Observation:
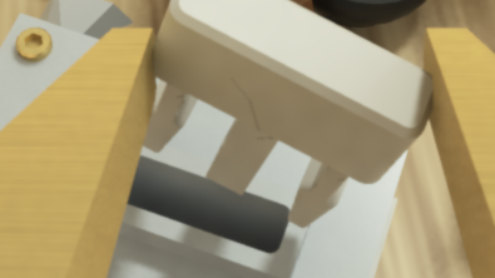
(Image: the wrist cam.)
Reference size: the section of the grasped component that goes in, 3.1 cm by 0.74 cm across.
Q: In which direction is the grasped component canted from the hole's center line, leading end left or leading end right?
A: left
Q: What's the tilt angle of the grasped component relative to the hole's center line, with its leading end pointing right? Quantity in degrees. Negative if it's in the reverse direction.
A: -11
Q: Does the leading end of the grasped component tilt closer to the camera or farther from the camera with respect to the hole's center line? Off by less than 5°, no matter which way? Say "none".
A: none
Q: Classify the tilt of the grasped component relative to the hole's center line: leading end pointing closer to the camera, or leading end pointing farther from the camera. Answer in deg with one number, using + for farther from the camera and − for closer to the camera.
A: 2
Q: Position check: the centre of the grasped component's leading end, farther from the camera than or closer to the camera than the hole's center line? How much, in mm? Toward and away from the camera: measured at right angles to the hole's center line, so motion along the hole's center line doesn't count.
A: farther, 0.5 mm
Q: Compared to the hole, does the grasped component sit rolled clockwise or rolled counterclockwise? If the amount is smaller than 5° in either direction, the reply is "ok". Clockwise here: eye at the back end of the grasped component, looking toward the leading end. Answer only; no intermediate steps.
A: ok
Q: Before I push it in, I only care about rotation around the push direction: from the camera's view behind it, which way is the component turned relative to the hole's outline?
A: Clockwise
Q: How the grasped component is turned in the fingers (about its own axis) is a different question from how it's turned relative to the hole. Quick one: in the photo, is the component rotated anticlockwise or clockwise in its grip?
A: It's rotated clockwise in its grip.
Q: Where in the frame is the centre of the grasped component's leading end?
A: (232, 167)
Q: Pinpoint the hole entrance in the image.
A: (190, 198)
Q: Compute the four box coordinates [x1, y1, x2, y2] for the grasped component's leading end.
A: [140, 106, 322, 229]
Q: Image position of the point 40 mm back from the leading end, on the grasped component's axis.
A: (306, 45)
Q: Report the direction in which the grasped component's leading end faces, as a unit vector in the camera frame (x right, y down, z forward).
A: [-0.27, 0.51, 0.82]
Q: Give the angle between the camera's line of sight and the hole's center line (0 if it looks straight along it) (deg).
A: 23°
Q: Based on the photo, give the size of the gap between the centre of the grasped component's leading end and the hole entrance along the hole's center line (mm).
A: 11.2 mm
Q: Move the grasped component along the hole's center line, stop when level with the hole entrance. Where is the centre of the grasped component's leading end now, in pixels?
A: (230, 197)
